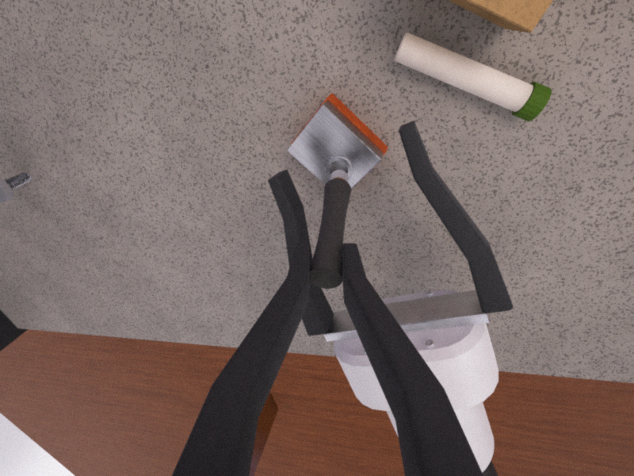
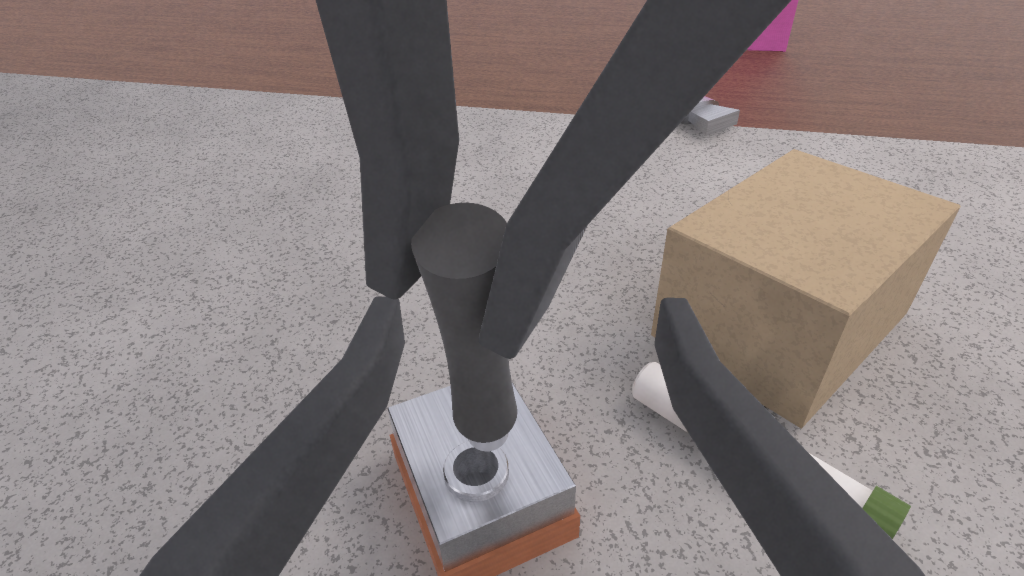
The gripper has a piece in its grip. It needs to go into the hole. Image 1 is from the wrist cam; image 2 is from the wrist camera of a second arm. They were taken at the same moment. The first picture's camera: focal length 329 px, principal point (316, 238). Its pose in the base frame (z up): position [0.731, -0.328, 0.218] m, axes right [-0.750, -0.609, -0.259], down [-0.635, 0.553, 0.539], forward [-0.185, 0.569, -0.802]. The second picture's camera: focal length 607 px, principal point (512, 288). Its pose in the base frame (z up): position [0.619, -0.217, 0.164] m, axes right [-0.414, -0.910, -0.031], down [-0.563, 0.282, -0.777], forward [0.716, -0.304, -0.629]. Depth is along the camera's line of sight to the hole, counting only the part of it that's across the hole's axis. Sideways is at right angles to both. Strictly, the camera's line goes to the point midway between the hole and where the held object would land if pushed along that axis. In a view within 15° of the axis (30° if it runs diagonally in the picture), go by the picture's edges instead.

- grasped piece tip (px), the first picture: (339, 176)
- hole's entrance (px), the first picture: (338, 170)
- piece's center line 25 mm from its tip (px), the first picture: (335, 205)
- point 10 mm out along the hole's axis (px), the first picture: (335, 176)
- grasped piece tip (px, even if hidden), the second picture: (487, 431)
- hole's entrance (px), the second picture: (475, 465)
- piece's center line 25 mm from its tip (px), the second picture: (481, 385)
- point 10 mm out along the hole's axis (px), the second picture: (472, 442)
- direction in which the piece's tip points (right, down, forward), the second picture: [0.02, 0.59, 0.81]
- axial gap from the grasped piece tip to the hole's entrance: 1.4 cm
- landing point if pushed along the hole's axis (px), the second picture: (490, 465)
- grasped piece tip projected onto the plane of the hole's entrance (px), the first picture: (344, 167)

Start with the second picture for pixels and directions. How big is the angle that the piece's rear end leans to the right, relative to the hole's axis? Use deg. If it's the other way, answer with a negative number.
-1

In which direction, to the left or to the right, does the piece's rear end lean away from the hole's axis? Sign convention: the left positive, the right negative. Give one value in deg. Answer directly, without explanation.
+1

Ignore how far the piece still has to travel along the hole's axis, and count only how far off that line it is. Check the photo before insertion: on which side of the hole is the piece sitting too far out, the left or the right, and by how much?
The right, 4 mm

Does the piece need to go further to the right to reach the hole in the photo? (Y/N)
N

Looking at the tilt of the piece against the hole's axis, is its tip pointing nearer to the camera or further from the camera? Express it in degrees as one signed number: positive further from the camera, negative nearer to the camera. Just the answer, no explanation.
+15

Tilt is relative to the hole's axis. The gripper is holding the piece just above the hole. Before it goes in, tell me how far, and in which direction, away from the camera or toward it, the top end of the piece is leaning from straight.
15 degrees, toward the camera
